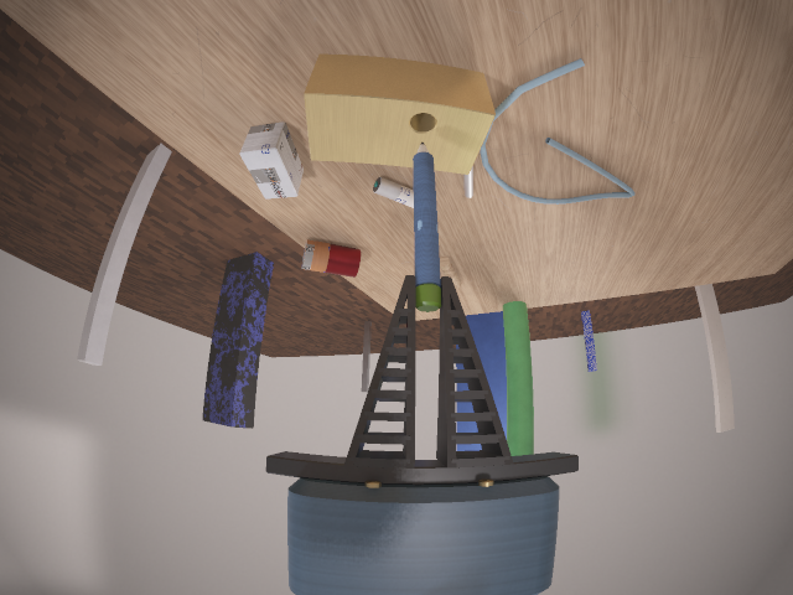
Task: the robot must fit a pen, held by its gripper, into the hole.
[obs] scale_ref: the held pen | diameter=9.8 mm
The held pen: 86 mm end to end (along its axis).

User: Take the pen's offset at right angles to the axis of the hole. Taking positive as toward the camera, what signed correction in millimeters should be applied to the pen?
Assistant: -1 mm
